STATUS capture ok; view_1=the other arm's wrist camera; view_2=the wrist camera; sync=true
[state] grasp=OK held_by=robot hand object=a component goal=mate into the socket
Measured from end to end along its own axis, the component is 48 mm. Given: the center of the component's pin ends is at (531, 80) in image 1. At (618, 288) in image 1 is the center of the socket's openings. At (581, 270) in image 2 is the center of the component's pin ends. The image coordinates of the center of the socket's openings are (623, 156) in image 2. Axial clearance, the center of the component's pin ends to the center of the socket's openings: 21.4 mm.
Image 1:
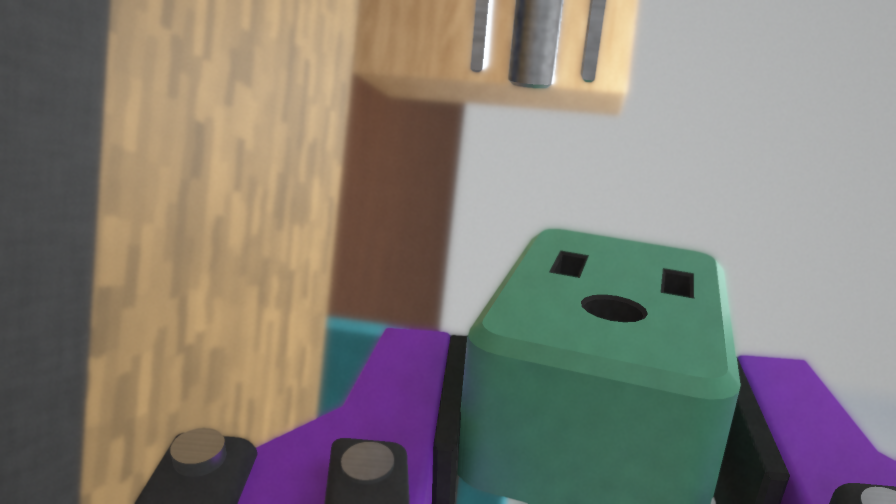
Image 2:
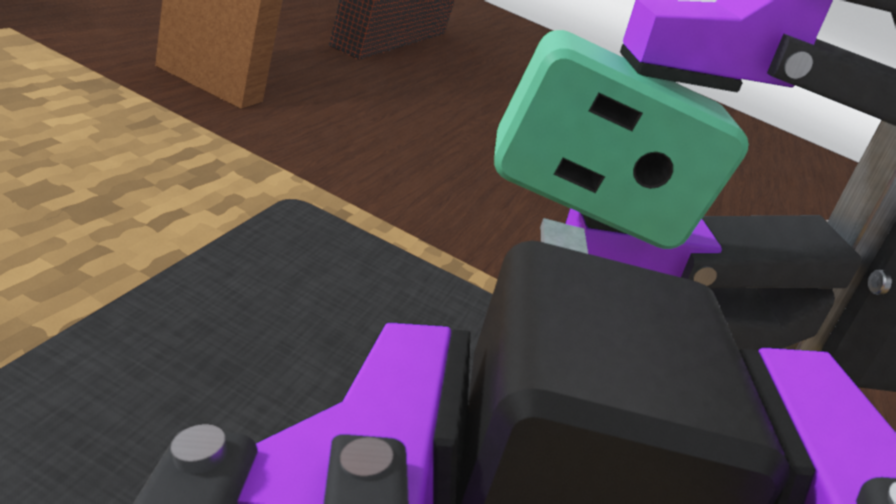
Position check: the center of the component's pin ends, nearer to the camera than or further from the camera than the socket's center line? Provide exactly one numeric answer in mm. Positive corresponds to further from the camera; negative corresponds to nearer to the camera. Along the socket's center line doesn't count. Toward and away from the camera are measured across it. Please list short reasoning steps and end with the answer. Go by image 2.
Image 2: tip at (581, 270), socket at (623, 156)
Image 1: tip at (531, 80), socket at (618, 288)
Let g be the gap along the axis, d the offset away from image 2's camera, and s the offset to the right in image 2
s ≈ -10.4 mm
In image 2 it looks 14.5 mm out along the axis: 0.37 g + 0.92 d + 0.1 s = 14.5
In image 1 it looks 21.0 mm out along the axis: 0.93 g - 0.23 d - 0.28 s = 21.0
Solving: g = 21.5 mm, d = 8.2 mm
Answer: 8.2

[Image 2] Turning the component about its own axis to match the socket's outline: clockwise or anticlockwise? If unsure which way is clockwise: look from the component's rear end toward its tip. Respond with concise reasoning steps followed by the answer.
Across its tip, its midline runs from (530, 257) to (632, 283)
Matched to the socket, that would run from (534, 249) to (628, 290)
So it's rolled about 10° anticlockwise
Answer: clockwise

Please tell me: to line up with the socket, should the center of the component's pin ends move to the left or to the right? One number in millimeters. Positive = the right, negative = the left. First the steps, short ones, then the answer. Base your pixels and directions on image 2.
Tip at (581, 270), socket at (623, 156)
Gap along the axis ≈ 21.4 mm
Pushed straight in, it lands at (573, 212)
Its miss has a component of 60.3 px to the left
Scale that way ≈ 5.77 px/mm
Offset = 60.3 / 5.77 = 10.5 mm
Answer: 10.5
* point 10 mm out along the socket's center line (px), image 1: (633, 202)
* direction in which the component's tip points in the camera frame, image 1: [-0.07, 0.94, 0.34]
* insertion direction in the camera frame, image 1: [-0.07, 0.94, 0.34]
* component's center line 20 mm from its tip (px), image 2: (591, 345)
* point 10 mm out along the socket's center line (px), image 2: (630, 178)
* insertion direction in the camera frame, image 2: [0.10, -0.47, 0.88]
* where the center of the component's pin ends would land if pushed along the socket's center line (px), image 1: (511, 260)
